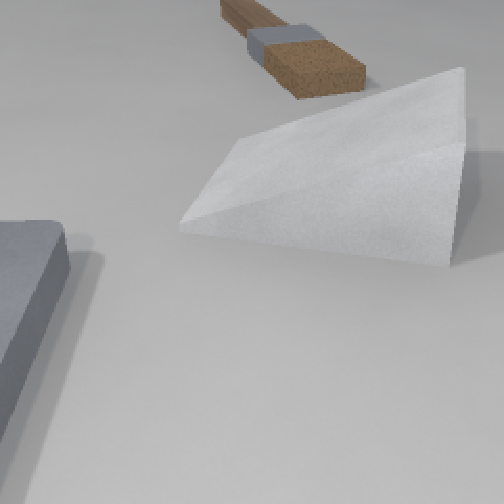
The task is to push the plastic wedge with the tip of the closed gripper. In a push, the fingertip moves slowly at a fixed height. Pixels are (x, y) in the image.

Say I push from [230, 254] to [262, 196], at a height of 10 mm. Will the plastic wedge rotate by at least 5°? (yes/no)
yes

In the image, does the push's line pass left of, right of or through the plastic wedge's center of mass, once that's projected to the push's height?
Left of it

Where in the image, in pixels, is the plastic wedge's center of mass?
[364, 166]
